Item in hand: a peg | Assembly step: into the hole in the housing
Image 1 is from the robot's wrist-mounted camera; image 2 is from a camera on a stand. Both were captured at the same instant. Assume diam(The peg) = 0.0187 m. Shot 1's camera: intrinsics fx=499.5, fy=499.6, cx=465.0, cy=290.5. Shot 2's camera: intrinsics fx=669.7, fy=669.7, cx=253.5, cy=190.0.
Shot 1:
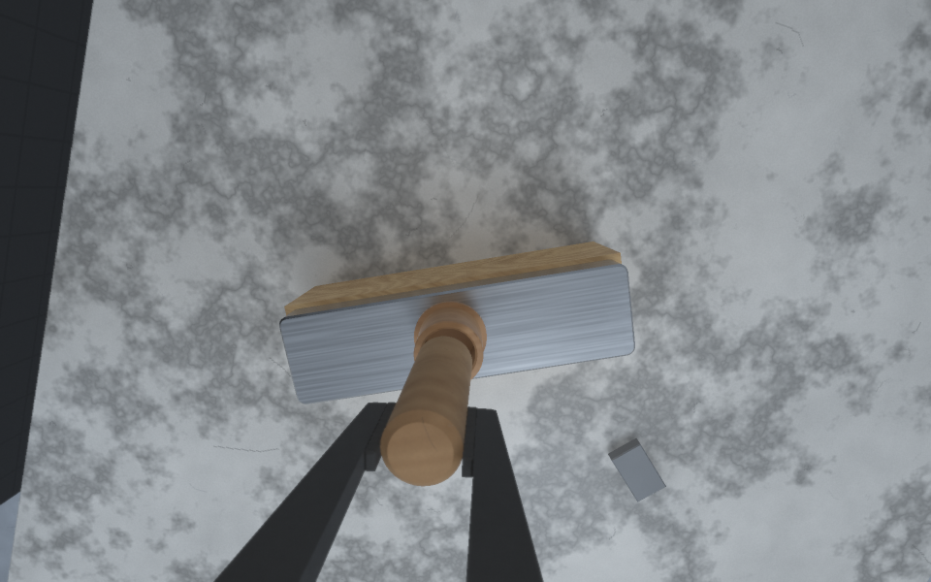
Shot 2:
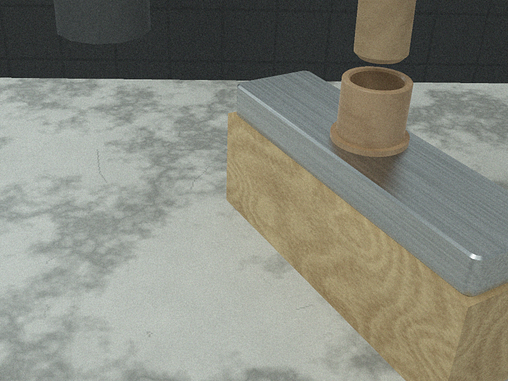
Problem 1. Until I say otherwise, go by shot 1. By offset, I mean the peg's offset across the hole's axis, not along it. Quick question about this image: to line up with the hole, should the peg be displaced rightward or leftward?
It should be displaced rightward.

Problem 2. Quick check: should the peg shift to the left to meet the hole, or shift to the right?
It should shift to the right.

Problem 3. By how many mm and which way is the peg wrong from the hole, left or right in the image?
1.0 mm left

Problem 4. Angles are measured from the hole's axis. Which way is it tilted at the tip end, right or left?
right

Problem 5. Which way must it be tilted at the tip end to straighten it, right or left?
left
